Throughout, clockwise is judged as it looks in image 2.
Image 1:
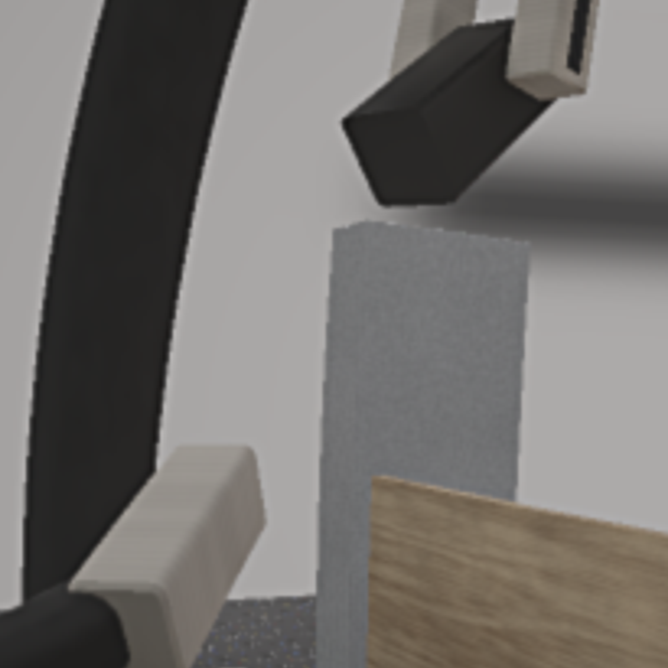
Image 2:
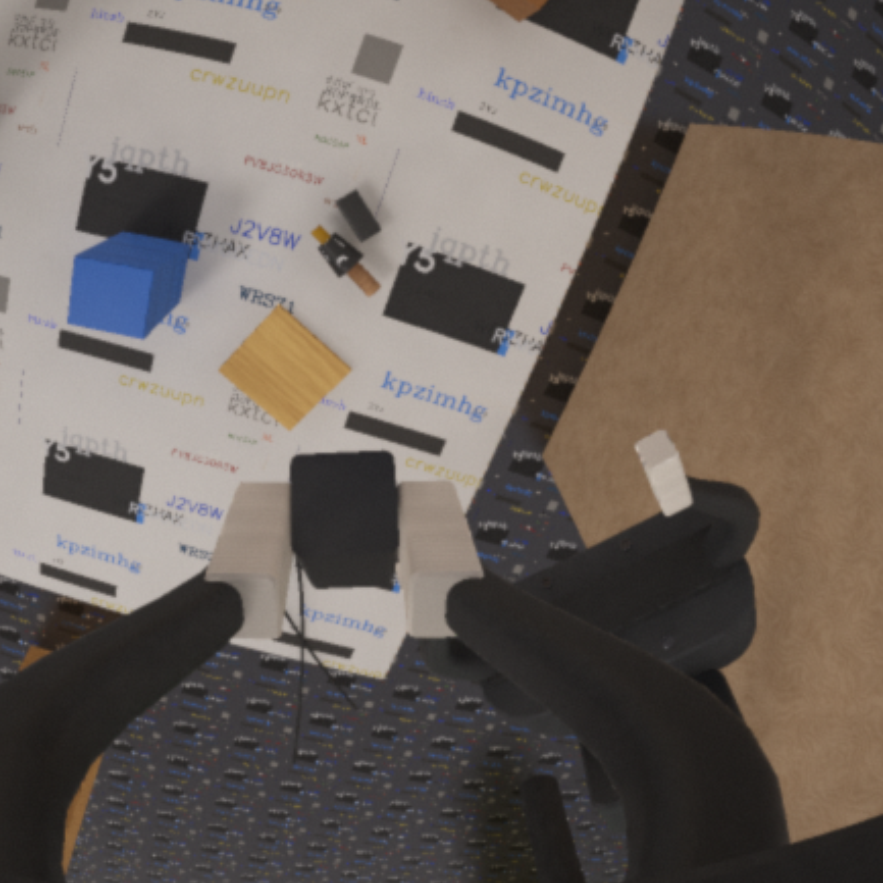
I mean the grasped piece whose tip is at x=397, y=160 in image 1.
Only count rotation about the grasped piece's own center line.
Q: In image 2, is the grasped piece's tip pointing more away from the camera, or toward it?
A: away
